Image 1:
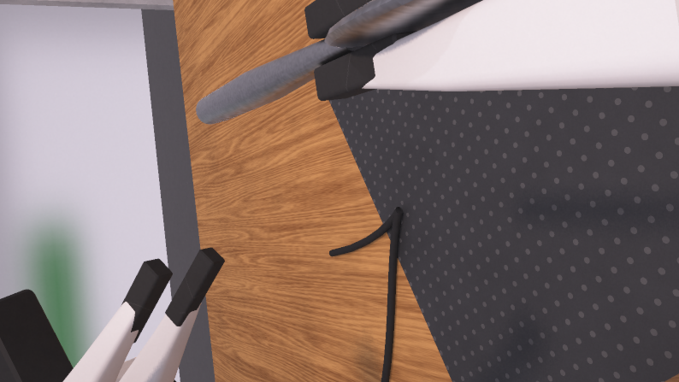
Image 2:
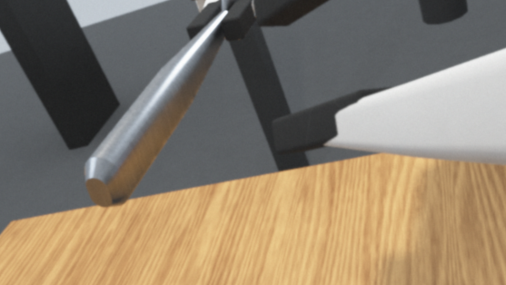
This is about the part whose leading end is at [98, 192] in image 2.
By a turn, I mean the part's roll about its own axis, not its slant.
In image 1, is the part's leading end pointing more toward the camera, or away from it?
Away

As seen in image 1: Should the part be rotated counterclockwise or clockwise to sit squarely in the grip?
Clockwise

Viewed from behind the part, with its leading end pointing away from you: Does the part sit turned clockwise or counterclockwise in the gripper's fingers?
Counterclockwise

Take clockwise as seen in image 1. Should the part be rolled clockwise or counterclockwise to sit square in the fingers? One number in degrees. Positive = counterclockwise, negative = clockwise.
-8
